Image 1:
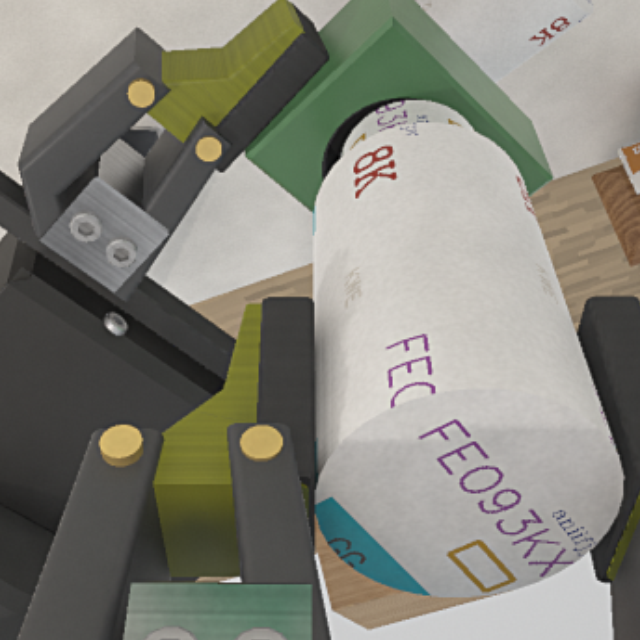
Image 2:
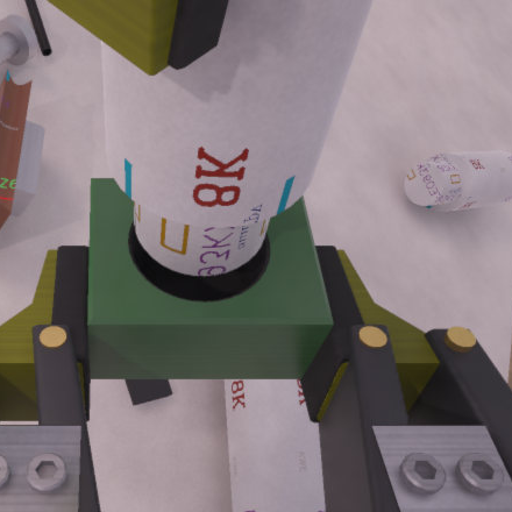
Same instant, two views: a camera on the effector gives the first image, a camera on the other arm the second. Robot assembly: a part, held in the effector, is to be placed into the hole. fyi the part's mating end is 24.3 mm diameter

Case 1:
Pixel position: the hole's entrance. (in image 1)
[397, 167]
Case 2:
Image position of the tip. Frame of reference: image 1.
[409, 162]
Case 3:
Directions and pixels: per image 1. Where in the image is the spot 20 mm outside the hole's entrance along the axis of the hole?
[407, 230]
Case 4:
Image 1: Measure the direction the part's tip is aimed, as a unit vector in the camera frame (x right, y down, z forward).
[0.03, -0.63, 0.78]
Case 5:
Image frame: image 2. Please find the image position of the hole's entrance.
[198, 242]
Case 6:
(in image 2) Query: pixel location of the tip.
[199, 226]
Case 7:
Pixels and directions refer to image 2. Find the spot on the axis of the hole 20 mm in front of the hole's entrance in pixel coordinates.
[214, 165]
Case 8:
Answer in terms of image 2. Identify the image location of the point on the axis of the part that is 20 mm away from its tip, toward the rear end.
[210, 145]
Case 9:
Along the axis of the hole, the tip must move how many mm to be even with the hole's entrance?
1.5 mm
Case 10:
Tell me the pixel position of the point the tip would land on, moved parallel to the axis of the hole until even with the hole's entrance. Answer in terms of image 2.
[198, 231]
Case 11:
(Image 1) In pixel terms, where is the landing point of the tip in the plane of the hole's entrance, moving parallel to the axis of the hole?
[409, 158]
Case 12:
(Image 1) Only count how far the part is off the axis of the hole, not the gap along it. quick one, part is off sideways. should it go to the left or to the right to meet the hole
to the left
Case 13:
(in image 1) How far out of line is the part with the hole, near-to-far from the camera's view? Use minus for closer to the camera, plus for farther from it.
-1.4 mm
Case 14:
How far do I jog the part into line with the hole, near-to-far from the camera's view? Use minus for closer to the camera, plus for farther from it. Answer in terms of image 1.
+1.4 mm
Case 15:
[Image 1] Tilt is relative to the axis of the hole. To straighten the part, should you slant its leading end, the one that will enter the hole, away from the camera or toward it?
toward
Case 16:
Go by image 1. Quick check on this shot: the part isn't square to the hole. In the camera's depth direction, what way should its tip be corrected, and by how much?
Toward the camera, 2°
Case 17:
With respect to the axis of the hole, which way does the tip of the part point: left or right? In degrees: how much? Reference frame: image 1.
0°
